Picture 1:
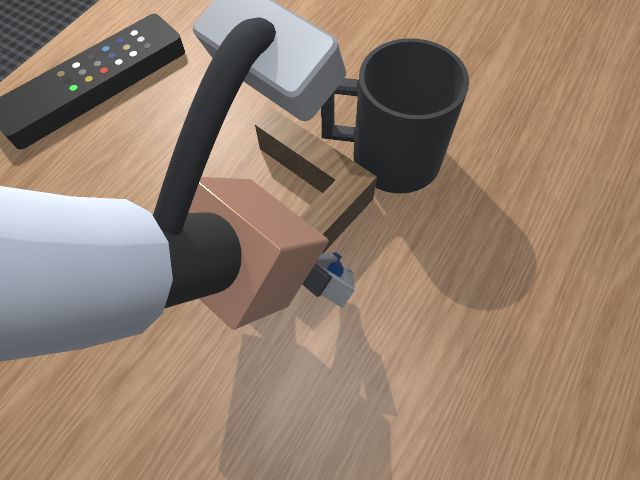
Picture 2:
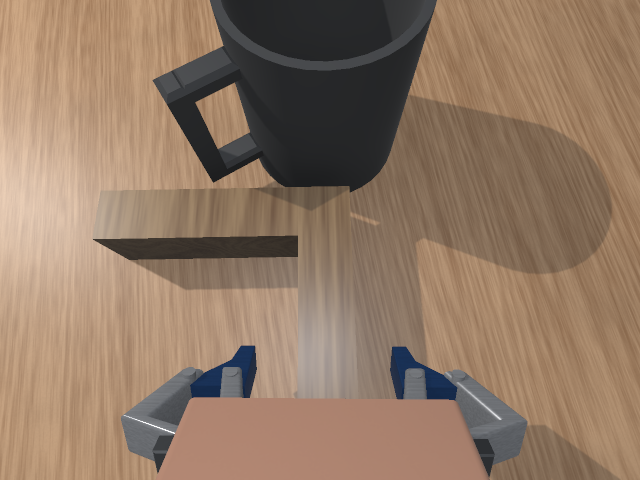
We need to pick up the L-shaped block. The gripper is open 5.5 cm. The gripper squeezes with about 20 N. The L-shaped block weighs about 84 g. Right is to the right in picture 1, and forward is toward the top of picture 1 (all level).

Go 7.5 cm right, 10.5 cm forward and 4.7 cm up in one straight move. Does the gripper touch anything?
Yes
